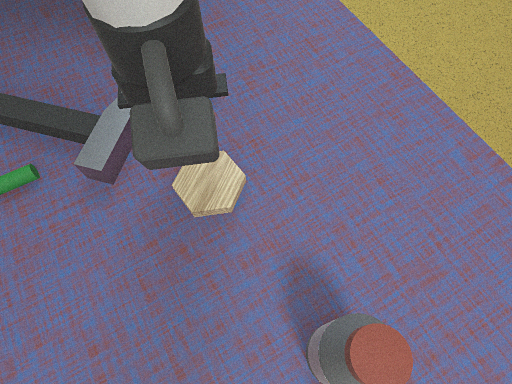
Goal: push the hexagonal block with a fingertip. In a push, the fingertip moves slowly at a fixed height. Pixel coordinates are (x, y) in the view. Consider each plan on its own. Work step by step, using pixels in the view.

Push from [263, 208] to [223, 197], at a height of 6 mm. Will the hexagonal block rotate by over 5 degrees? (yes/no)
Center of mass: [209, 183]
Looking along the push, its line passes 11 mm left of the center of mass.
Pushing on the left turns it clockwise.
Answer: yes

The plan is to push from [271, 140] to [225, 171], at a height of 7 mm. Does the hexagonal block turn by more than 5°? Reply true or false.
Center of mass: [209, 183]
The line of the push goes through the center of mass.
That leaves almost no lever to turn it.
Answer: false

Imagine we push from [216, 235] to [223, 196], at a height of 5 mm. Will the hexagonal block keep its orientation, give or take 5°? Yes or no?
Center of mass: [209, 183]
Looking along the push, its line passes 15 mm right of the center of mass.
Pushing on the right turns it counterclockwise.
Answer: No

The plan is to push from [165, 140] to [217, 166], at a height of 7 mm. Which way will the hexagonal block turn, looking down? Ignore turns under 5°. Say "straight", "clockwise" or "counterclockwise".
Center of mass: [209, 183]
Looking along the push, its line passes 19 mm left of the center of mass.
Pushing on the left turns it clockwise.
Answer: clockwise

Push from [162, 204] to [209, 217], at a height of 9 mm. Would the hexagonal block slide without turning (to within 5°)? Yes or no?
Center of mass: [209, 183]
Looking along the push, its line passes 34 mm right of the center of mass.
Pushing on the right turns it counterclockwise.
Answer: No

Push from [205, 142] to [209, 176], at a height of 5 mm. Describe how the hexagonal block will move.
Center of mass: [209, 183]
The line of the push goes through the center of mass.
That leaves almost no lever to turn it.
Answer: It slides along with almost no turn.

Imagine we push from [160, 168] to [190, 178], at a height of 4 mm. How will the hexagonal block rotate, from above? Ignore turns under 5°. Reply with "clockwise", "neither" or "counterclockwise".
Center of mass: [209, 183]
Looking along the push, its line passes 1 mm right of the center of mass.
That leaves almost no lever to turn it.
Answer: neither

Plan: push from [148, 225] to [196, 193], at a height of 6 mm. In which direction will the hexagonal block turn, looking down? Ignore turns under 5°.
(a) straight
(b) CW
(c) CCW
Center of mass: [209, 183]
Looking along the push, its line passes 1 mm right of the center of mass.
That leaves almost no lever to turn it.
Answer: a
